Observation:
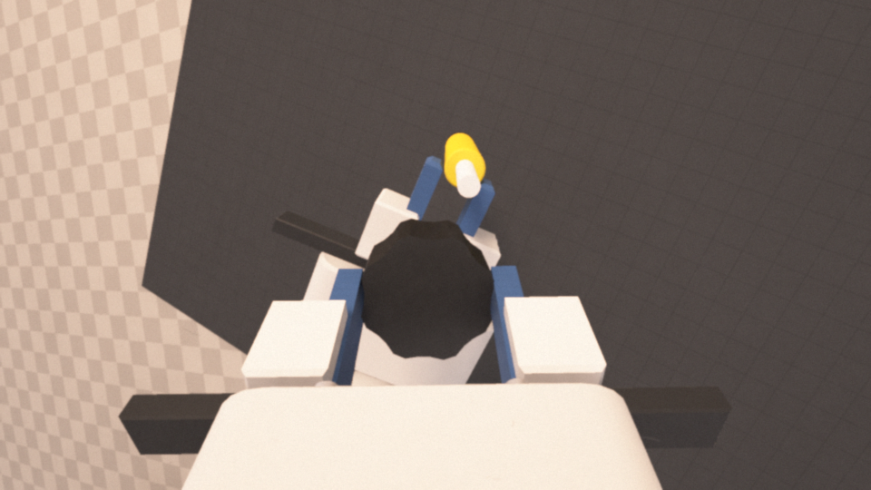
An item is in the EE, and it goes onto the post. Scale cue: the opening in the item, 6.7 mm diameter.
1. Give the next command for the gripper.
Tilt the item's rear end 4° left, pivoting on its leading end. Move the item 12 mm right and 26 mm towards the camera. Then slide it straight on.
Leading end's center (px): (426, 274)
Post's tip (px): (468, 186)
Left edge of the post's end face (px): (457, 186)
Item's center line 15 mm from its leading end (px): (427, 293)
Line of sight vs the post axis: 11°
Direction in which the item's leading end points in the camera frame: [-0.04, -0.28, 0.96]
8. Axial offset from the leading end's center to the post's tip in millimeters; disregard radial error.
Can't tell exactly when looking along the axis: about 0 to 11 mm. A look from the side would help.
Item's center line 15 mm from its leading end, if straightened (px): (424, 295)
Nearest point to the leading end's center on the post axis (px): (469, 187)
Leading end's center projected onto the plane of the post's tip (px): (426, 272)
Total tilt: 4°
